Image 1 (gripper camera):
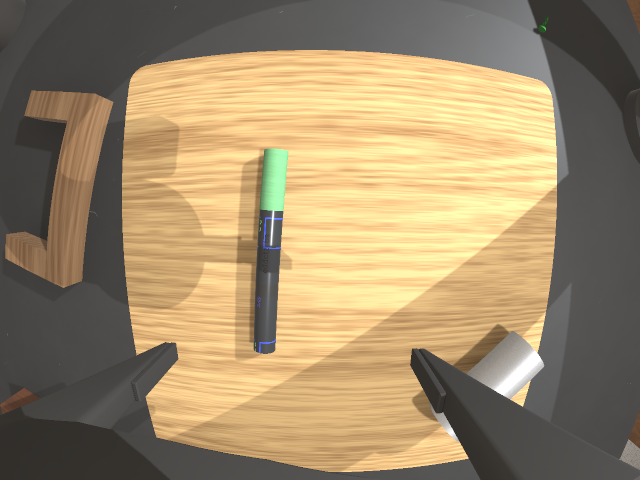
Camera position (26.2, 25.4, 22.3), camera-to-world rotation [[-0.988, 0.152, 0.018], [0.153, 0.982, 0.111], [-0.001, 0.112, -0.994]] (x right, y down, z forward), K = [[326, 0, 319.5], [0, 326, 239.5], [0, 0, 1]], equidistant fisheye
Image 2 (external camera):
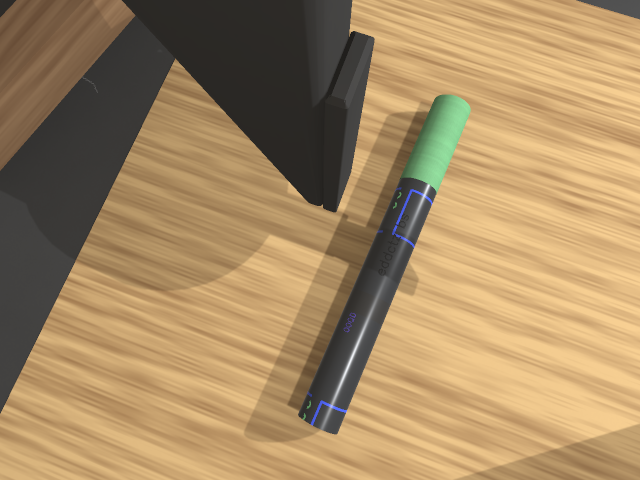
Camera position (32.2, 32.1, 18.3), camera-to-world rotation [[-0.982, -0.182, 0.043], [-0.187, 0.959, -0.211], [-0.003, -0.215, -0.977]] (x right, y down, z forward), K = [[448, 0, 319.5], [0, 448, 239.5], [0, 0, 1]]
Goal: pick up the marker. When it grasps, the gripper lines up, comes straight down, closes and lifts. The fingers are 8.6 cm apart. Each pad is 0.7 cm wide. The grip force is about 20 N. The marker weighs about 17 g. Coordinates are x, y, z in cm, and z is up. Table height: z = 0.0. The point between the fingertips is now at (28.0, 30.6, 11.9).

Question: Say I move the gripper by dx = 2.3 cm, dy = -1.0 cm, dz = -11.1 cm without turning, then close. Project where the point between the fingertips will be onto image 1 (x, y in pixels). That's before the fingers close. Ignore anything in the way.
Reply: (269, 274)

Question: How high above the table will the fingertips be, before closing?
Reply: 0.8 cm

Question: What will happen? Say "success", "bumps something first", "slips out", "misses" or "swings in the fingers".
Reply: success

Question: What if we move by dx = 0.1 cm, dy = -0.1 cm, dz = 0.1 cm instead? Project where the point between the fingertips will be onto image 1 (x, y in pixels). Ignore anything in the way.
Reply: (286, 358)

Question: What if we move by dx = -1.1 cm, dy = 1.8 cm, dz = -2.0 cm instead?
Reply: (328, 370)

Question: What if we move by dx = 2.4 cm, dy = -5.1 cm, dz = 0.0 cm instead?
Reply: (196, 224)

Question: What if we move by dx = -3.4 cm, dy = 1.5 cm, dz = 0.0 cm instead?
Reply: (389, 379)
